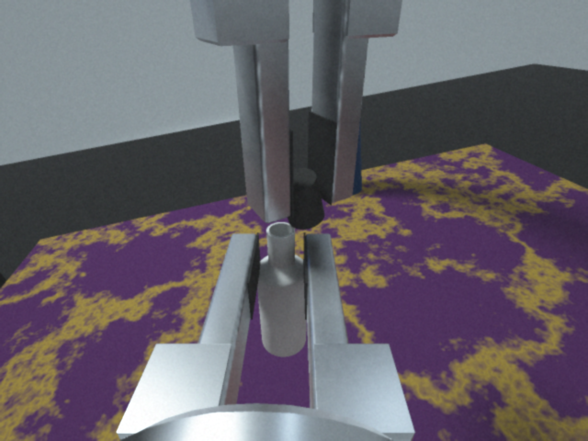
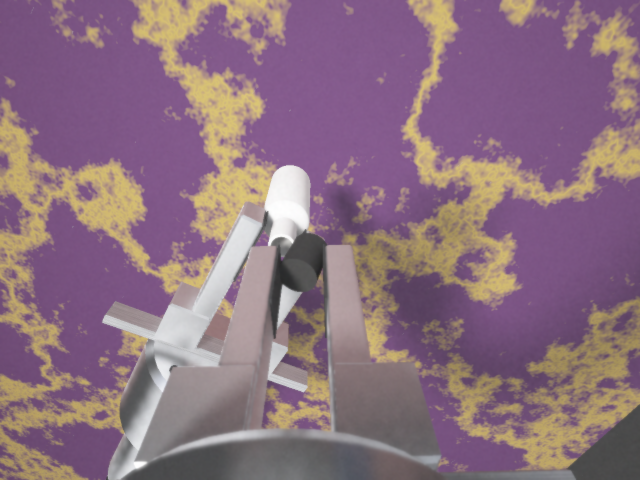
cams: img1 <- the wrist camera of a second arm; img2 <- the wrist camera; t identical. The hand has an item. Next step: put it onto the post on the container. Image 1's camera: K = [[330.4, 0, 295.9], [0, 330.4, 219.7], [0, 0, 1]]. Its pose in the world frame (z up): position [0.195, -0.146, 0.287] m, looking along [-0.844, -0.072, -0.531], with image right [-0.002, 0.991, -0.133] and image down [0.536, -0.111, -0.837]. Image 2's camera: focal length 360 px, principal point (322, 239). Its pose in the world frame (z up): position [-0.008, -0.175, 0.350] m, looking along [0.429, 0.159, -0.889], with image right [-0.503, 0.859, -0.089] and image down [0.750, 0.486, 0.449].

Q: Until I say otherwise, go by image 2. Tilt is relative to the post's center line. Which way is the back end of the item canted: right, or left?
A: It's canted left.
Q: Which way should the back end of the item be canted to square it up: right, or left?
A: It should be canted right.
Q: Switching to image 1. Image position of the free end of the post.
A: (280, 229)
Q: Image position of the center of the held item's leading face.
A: (306, 217)
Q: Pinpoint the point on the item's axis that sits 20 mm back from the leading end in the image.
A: (296, 181)
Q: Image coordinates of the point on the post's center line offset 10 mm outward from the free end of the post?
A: (280, 210)
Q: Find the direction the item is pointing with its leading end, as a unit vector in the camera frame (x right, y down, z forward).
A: [0.22, 0.73, 0.64]
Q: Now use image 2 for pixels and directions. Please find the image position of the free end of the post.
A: (281, 246)
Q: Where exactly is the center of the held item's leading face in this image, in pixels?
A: (310, 248)
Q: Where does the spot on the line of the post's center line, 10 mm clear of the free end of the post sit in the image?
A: (280, 258)
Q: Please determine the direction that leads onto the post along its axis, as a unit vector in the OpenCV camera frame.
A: [-0.02, -0.52, 0.85]
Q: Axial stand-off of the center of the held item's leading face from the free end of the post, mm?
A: 2 mm
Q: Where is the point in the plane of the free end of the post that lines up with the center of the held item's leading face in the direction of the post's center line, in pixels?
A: (310, 246)
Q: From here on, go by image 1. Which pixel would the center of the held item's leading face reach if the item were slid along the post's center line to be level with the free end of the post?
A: (306, 221)
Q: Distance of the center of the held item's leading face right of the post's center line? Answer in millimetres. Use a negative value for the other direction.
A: +12
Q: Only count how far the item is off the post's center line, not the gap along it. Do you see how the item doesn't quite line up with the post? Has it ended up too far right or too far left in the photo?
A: It's ended up too far right.
